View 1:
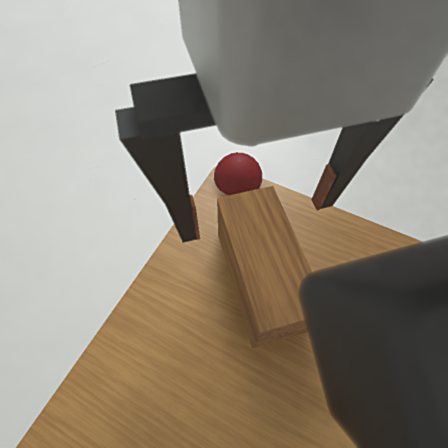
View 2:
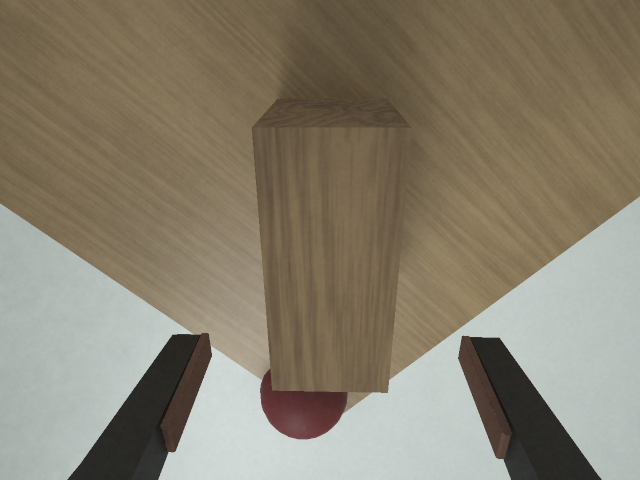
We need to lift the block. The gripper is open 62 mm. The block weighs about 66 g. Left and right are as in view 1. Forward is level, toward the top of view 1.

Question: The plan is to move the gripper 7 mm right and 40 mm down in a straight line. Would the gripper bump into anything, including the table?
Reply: No.
